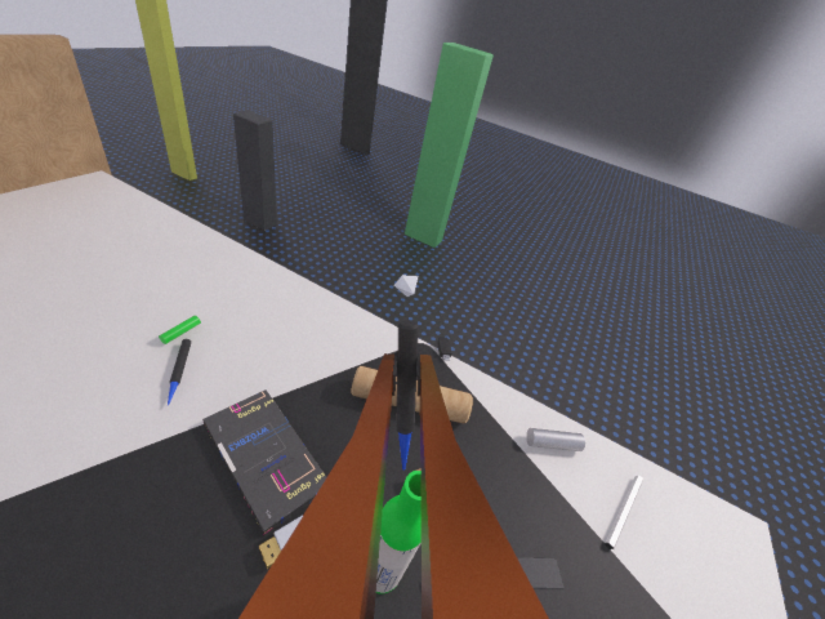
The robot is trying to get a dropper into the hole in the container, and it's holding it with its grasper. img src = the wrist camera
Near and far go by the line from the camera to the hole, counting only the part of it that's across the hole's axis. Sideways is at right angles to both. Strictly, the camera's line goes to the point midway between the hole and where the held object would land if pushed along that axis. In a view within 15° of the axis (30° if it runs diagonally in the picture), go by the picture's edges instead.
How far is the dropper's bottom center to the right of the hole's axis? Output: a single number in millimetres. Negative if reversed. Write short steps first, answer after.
Bottom at (403, 469), hole at (419, 485)
Gap along the axis ≈ 8.9 mm
Pushed straight in, it lands at (400, 477)
Its miss has a component of 20.3 px left
Scale that way ≈ 2.06 px/mm
Offset = 20.3 / 2.06 = 9.9 mm
So: -9.9
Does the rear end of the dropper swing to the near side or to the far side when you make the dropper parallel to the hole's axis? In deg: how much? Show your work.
Bottom at (403, 469)
50 mm back along its center line: (406, 379)
If it were straight, that would be at (425, 408)
The difference has a component of 24.5 px to the far side
At about 1.92 px/mm, that's 24.5 / 1.92 = 12.8 mm
Its rear end leans asin(12.8 / 50) = 15° that way, so its bottom points to the near side
So: 15° to the near side
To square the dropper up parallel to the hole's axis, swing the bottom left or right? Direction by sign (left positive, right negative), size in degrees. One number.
+15
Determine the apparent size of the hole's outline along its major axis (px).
24
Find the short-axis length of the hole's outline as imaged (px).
21
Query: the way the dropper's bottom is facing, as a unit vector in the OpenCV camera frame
[-0.03, 0.93, 0.36]
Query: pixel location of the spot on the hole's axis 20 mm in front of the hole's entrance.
(428, 465)
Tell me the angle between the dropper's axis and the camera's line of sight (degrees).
46
